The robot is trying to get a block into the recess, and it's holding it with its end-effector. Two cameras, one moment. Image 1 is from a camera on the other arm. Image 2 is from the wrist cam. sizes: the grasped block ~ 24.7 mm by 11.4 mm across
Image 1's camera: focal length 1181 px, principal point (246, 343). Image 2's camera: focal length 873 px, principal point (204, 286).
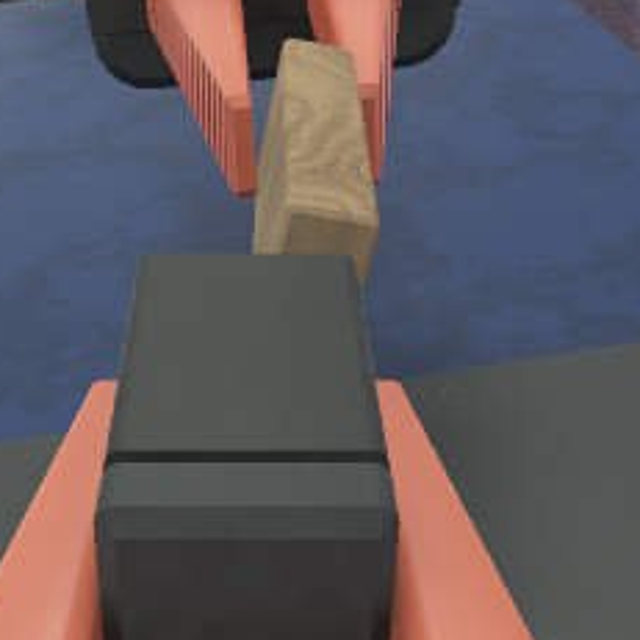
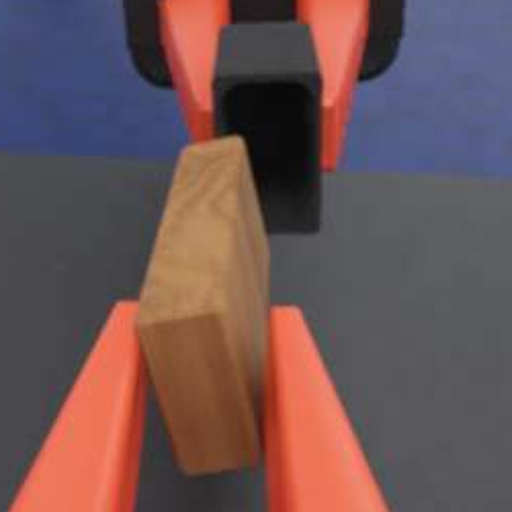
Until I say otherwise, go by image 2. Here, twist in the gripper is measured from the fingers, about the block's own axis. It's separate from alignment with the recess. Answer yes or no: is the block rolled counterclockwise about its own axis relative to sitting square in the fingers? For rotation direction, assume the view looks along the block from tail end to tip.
Yes

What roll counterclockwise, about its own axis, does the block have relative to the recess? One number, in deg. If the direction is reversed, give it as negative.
10.9

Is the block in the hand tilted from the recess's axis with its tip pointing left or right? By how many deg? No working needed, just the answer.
Right, 1.4°

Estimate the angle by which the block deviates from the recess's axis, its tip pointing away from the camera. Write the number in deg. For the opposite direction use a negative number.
1.7

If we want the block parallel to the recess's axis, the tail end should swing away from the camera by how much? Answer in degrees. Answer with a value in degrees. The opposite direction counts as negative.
1.7

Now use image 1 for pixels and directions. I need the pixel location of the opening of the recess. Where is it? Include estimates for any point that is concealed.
(246, 401)

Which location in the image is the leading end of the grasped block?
(311, 302)

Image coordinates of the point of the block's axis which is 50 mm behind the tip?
(304, 139)

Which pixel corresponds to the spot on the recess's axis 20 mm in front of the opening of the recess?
(246, 308)

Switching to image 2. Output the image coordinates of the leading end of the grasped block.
(226, 202)

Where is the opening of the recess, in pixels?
(268, 158)

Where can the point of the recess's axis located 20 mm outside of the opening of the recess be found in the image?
(269, 200)

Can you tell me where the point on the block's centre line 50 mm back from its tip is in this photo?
(206, 352)

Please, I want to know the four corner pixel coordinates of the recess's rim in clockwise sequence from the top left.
(218, 83), (315, 79), (313, 227), (225, 229)

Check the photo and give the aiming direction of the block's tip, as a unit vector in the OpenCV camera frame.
[0.07, -0.48, 0.87]

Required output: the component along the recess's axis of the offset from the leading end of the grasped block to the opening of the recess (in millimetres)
21.1 mm

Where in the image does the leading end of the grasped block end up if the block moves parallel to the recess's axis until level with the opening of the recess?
(229, 158)

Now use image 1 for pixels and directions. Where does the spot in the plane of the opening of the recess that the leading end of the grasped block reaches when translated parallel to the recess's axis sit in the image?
(321, 399)

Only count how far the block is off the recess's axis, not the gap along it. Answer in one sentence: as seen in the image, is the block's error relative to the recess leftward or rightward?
Its error is rightward.

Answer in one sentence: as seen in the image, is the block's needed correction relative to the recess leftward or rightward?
Its needed correction is leftward.
